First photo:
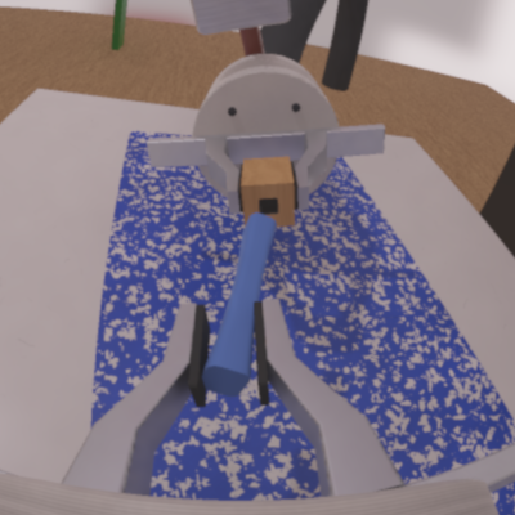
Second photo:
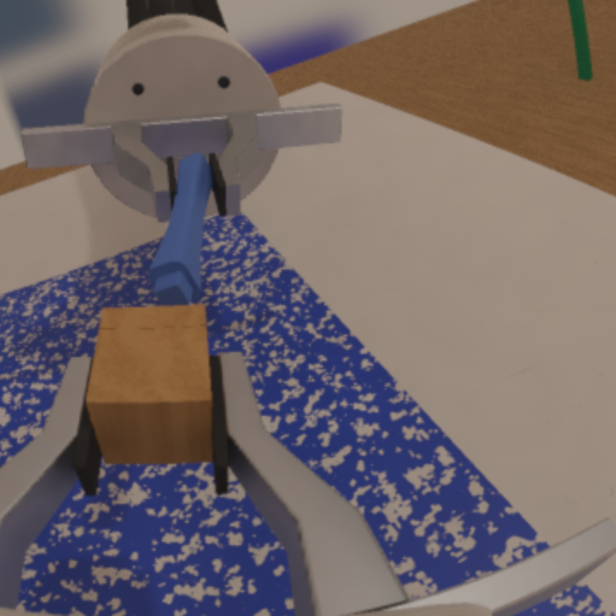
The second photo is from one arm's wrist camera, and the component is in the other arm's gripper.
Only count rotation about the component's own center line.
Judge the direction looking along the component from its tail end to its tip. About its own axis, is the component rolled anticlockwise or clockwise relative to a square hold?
clockwise
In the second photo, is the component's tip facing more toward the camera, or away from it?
toward
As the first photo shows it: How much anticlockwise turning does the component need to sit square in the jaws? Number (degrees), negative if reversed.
+23
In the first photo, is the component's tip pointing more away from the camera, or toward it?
away
